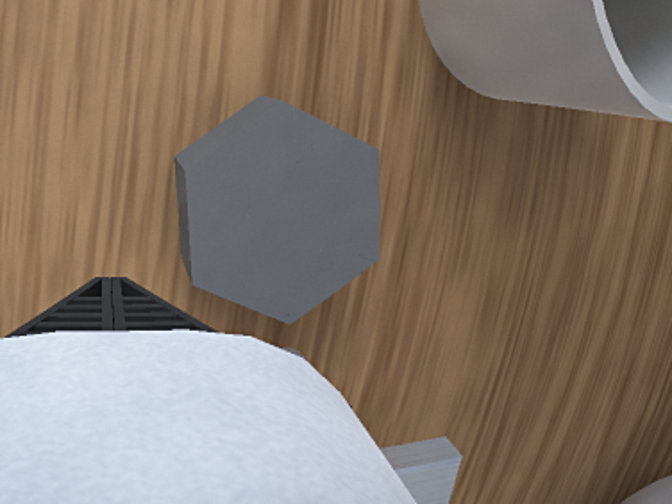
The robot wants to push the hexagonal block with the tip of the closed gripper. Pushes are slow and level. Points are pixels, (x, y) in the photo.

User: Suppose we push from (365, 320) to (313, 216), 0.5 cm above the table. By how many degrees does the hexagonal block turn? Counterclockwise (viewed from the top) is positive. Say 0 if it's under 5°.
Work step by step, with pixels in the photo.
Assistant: In the photo, it goes mostly up.
The center of mass is at (276, 207). Projected to the push's height, it's at (270, 201).
The push's line passes right of the center of mass.
Pushing up, right of the center of mass, turns it counterclockwise.
Answer: 11
